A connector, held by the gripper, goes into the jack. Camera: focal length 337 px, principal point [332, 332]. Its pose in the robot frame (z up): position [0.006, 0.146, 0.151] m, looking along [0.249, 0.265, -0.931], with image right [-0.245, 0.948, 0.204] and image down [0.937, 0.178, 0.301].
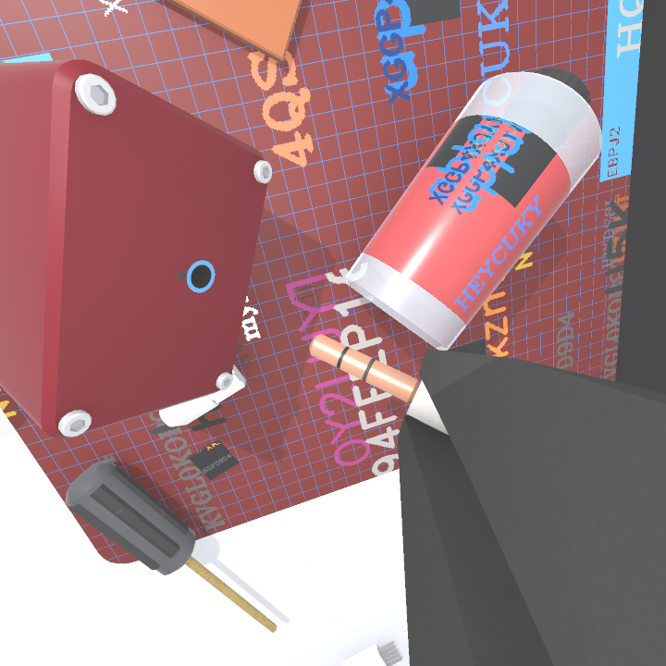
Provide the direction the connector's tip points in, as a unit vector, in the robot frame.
[-0.10, -0.83, -0.56]

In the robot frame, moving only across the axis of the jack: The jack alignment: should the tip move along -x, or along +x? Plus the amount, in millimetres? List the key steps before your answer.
Move down in the image ≈ -5.0 mm, along [0.95, -0.21, 0.22]
Move farther from the camera ≈ -15.2 mm, along [0.30, 0.65, -0.69]
x: -5.0 × 0.95 + -15.2 × 0.3 = -9.3 mm
Answer: -x, 9.3 mm

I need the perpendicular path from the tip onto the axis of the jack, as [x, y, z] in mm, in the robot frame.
[-9.3, -8.9, 9.4]

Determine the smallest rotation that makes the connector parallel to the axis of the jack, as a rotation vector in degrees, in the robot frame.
[9, -4, 4]

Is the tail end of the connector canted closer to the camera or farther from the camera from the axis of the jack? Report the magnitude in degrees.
Farther, 11°

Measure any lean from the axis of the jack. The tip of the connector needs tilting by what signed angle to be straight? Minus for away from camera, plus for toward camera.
-11°

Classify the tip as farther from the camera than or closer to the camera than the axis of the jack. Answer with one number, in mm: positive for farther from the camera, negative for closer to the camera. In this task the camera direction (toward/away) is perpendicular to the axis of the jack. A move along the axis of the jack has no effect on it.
15.2

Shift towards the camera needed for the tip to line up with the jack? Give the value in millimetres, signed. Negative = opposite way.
15.2
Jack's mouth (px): [201, 276]
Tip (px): [313, 343]
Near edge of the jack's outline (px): [191, 272]
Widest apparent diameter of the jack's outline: 24 px
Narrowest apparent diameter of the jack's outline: 20 px
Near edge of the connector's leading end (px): [311, 342]
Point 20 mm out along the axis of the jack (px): [253, 297]
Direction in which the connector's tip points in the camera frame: [-0.87, -0.41, 0.28]
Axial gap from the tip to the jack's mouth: 32.9 mm
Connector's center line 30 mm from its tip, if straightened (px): [416, 387]
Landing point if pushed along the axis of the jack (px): [230, 307]
